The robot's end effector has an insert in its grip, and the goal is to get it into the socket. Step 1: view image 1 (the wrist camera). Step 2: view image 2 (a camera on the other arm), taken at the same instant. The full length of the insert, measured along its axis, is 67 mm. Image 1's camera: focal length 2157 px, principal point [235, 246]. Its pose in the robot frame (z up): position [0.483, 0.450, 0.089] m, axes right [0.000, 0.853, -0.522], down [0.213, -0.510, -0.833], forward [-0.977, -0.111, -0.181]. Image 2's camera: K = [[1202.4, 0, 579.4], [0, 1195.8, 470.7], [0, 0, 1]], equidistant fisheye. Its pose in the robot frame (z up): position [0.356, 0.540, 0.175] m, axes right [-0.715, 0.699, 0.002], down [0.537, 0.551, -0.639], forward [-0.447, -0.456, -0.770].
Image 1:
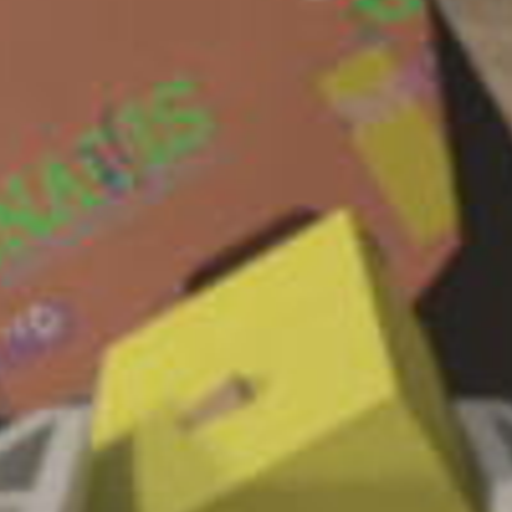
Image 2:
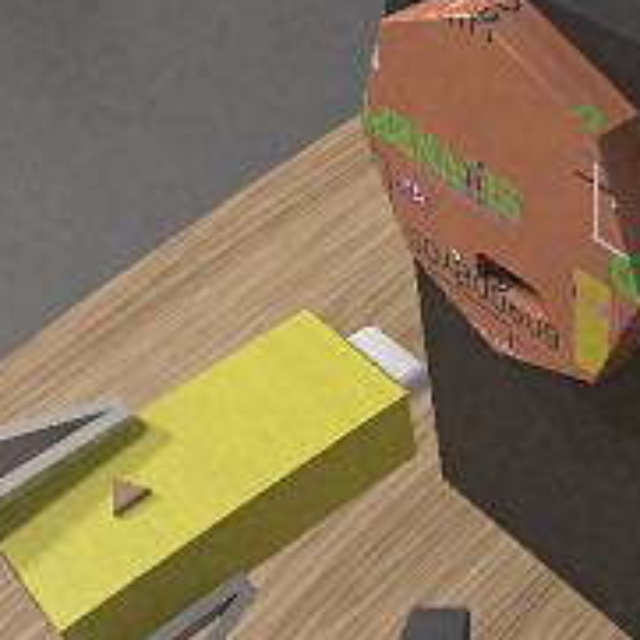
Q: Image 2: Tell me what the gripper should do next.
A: It's lined up and straight, so slide it straight in.
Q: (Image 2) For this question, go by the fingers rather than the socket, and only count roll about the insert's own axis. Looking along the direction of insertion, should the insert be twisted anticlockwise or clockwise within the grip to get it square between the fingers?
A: clockwise
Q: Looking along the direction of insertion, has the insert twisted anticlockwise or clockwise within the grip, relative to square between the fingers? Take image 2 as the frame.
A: anticlockwise
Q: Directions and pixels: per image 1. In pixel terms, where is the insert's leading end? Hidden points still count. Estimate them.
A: [263, 321]
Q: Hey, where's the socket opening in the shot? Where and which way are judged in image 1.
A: [259, 265]
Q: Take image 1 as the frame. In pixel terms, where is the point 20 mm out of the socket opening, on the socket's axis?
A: [261, 310]
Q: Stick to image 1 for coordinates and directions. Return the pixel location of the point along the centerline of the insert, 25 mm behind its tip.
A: [268, 394]
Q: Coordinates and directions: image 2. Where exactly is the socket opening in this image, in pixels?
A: [508, 285]
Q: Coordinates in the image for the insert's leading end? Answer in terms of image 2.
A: [398, 356]
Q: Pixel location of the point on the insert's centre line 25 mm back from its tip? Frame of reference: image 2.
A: [269, 440]
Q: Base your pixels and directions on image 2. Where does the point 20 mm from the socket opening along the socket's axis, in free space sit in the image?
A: [414, 344]
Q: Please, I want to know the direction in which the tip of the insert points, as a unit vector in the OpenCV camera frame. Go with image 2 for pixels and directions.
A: [0.71, -0.54, 0.45]
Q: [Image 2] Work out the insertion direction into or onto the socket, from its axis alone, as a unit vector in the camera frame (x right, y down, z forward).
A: [0.71, -0.54, 0.45]
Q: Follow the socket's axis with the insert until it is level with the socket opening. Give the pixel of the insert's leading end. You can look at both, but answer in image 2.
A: [508, 286]
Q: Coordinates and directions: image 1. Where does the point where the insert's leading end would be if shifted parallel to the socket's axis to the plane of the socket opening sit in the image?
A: [260, 267]
